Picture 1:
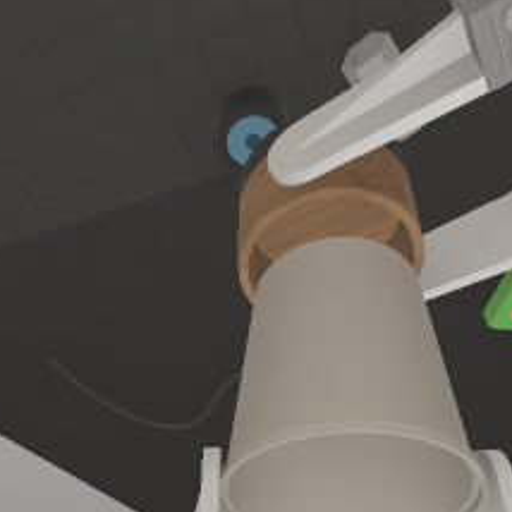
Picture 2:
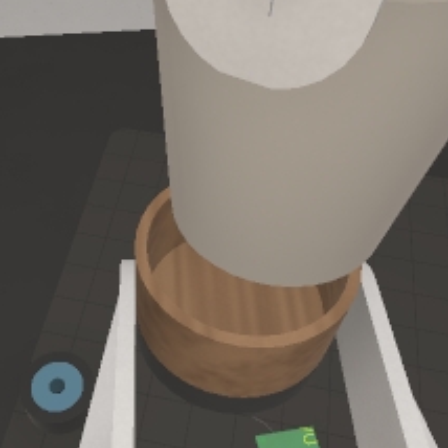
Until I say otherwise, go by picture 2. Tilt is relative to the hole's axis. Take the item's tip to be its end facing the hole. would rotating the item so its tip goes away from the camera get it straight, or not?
yes
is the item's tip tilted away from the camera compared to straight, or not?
no
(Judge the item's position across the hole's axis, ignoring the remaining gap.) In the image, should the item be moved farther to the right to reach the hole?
No
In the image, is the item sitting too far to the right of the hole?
Yes
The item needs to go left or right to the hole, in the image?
Left
